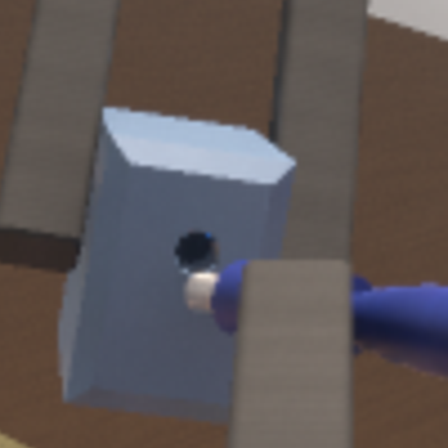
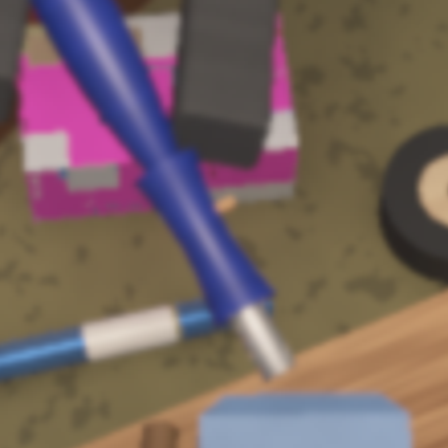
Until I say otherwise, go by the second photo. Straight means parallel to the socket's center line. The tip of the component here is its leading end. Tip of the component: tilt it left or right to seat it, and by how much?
Left by 28°

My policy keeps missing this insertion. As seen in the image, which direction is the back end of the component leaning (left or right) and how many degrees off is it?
Left, 28 degrees

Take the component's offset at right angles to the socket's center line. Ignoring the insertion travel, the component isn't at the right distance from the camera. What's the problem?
It's too far from the camera.

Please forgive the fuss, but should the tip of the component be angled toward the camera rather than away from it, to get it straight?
Yes

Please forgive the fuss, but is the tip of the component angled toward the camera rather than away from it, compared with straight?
No

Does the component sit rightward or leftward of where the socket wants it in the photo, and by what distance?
Leftward, 0.7 mm
